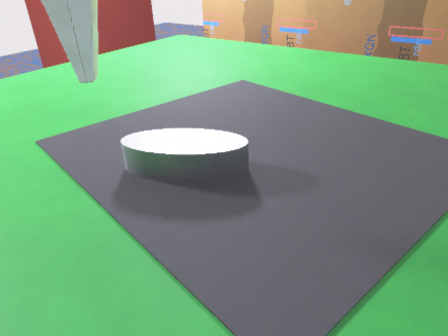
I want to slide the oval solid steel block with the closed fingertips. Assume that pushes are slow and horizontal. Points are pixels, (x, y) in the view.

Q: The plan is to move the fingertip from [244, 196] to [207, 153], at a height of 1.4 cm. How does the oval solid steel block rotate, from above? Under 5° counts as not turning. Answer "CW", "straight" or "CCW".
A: CCW
